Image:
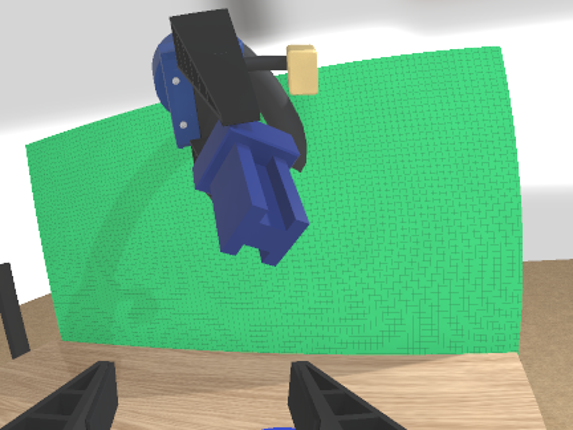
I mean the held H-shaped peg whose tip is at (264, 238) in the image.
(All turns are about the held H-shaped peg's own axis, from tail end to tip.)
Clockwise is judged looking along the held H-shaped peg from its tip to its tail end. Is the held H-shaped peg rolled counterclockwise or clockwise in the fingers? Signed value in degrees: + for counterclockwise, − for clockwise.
-32

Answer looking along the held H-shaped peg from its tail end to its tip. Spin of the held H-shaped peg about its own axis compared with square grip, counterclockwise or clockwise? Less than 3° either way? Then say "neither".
counterclockwise

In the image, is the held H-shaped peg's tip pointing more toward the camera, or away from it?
toward
